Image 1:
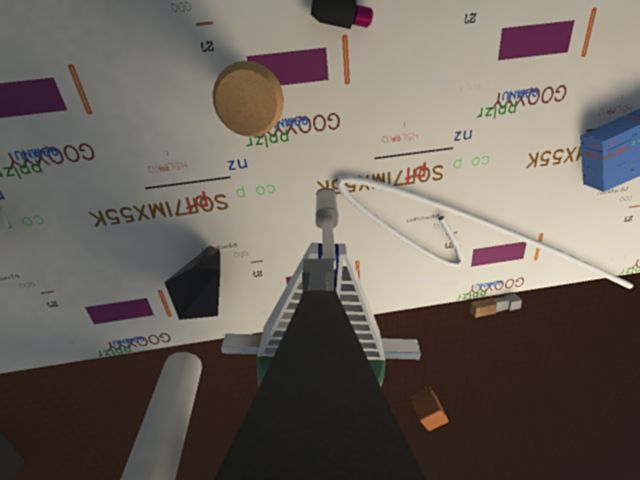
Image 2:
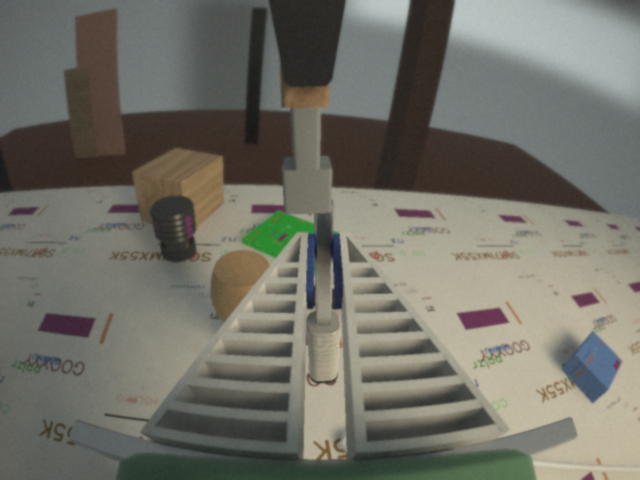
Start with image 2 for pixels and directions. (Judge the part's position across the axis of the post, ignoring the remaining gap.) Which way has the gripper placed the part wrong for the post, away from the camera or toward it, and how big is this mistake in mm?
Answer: Toward the camera, 3 mm.
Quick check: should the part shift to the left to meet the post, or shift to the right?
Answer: It should shift to the right.
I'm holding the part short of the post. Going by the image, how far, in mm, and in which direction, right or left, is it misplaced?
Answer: 5 mm, left
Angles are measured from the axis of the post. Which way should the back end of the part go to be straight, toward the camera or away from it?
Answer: Toward the camera, by 4°.
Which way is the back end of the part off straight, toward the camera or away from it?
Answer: Away from the camera, by 4°.
